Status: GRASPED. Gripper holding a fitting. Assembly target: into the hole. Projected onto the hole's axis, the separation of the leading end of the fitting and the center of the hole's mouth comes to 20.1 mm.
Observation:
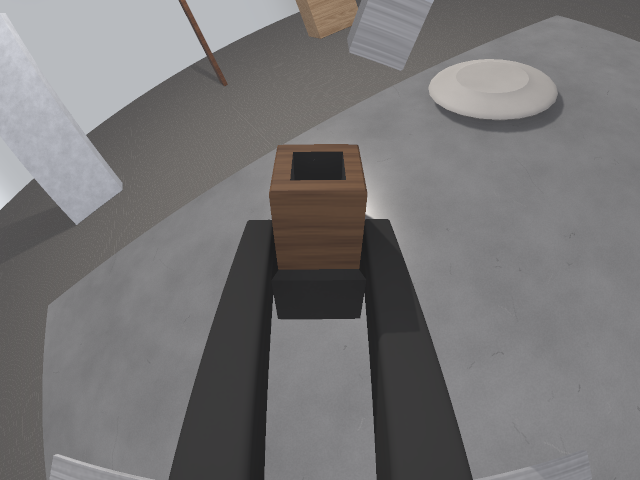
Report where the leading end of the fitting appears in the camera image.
(372, 54)

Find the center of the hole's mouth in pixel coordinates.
(318, 165)

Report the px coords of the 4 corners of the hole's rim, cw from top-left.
(293, 152), (342, 151), (346, 180), (290, 180)

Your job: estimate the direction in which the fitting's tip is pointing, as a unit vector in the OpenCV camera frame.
[-0.30, 0.68, 0.67]

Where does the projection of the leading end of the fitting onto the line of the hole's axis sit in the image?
(317, 58)

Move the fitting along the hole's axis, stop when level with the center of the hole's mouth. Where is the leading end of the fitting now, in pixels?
(365, 156)

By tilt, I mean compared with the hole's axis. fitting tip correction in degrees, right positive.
17

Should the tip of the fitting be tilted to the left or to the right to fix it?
The tip should be tilted to the right.

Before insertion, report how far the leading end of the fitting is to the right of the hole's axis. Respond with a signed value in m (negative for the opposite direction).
0.0088

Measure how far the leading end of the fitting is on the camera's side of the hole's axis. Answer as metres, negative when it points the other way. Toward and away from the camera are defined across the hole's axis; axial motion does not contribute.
-0.0037

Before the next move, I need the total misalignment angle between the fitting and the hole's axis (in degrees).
17°
